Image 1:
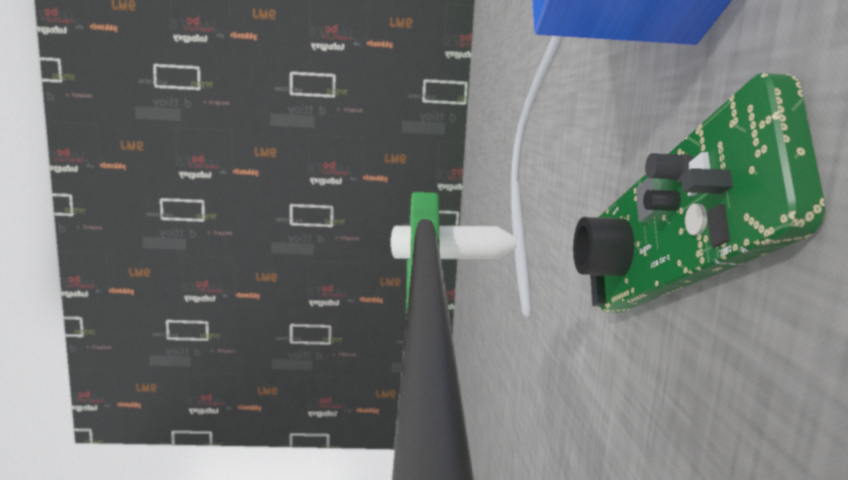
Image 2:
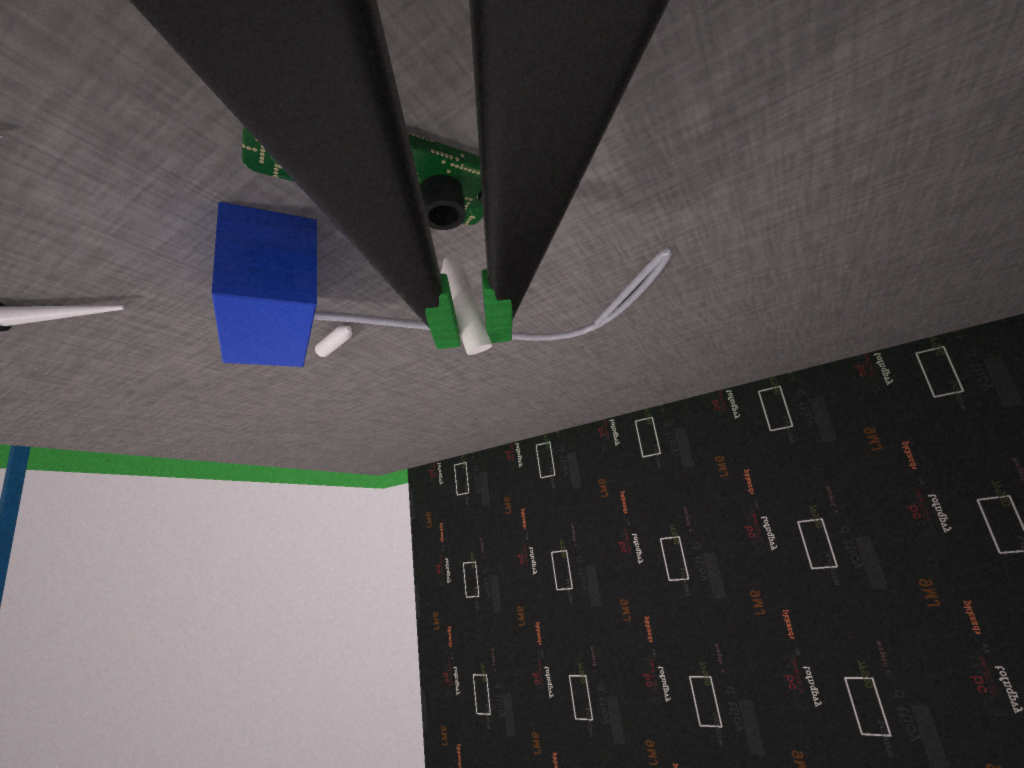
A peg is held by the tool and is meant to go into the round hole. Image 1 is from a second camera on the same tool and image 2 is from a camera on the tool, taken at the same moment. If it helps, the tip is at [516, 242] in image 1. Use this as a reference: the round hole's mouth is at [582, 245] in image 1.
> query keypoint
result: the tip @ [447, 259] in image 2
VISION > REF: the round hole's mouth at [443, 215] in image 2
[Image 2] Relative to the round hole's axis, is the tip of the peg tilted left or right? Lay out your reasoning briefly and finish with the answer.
Tip at [447, 259]
30 mm back along its center line: [475, 337]
If it were straight, that would be at [455, 335]
The difference has a component of 20.4 px right
At about 2.94 px/mm, that's 20.4 / 2.94 = 6.9 mm
Its rear end leans asin(6.9 / 30) = 13° that way, so its tip points left
=> Left

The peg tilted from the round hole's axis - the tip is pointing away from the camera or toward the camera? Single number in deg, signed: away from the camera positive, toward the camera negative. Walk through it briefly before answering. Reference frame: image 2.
If it were straight, the peg would be seen about 56° from end-on
It's seen about 66° from end-on
Its rear end leans 66 - 56 = 10° away from the camera, so its tip points toward the camera
=> -10
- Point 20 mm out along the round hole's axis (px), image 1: [511, 242]
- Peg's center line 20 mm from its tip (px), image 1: [445, 242]
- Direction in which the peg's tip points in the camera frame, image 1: [0.97, 0.01, -0.23]
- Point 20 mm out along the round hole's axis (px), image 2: [448, 262]
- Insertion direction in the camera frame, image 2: [-0.12, -0.94, 0.31]
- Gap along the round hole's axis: 18.6 mm
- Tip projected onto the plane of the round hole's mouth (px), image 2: [443, 215]
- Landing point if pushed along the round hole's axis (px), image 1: [582, 245]
